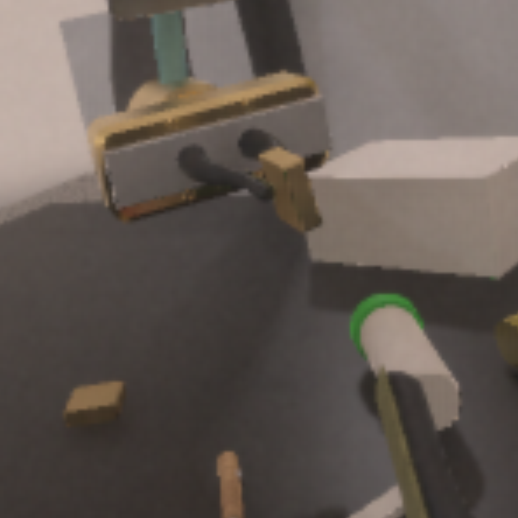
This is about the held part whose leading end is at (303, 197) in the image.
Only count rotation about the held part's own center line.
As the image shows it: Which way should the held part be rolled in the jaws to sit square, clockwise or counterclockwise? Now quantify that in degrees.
clockwise, 7.0°
